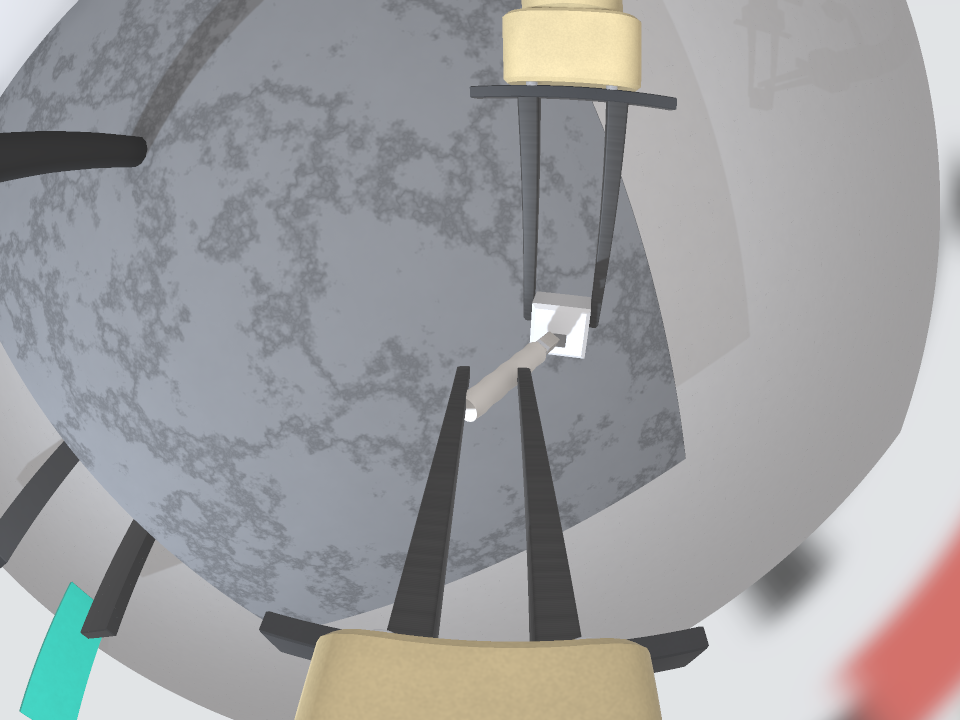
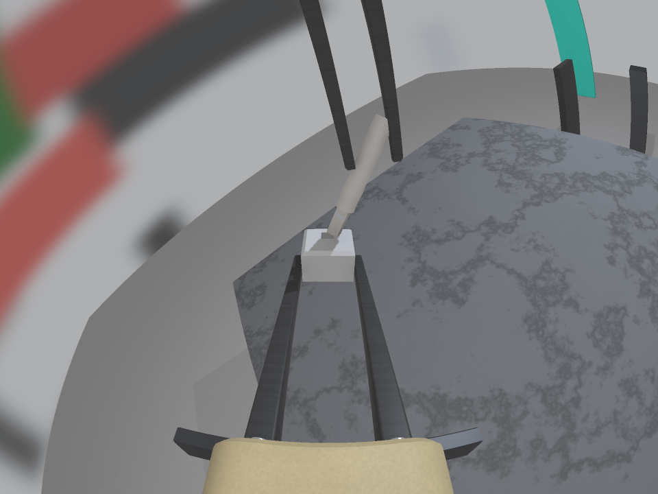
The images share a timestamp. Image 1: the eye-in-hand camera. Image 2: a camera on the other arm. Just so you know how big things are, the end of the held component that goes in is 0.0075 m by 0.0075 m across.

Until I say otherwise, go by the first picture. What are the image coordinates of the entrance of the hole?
x=558, y=340

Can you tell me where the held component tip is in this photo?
x=551, y=339

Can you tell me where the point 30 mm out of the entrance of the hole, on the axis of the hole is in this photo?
x=554, y=367

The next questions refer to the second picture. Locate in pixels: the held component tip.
x=333, y=232

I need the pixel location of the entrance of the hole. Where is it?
x=327, y=235

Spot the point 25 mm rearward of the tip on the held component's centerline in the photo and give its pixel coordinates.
x=349, y=198

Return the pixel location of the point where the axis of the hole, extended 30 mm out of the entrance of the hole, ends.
x=327, y=191

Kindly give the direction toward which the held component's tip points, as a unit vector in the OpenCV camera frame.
[-0.36, 0.80, 0.49]

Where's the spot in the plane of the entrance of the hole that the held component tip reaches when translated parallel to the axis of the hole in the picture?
x=333, y=236

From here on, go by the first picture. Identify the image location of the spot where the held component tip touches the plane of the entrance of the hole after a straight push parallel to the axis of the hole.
x=552, y=337

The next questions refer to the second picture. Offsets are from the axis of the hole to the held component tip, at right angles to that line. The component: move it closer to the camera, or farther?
Farther

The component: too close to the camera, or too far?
Too close

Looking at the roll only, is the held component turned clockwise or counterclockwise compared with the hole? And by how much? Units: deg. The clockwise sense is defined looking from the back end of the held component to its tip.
25° clockwise

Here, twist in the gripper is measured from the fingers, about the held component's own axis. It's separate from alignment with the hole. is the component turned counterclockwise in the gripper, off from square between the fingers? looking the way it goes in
no

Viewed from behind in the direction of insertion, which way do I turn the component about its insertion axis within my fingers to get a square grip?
Anticlockwise

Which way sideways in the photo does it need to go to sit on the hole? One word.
left

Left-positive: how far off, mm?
-4 mm

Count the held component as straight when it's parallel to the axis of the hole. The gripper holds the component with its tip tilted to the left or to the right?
The tip is tilted to the left.

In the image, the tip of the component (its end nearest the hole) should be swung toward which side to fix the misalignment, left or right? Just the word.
right
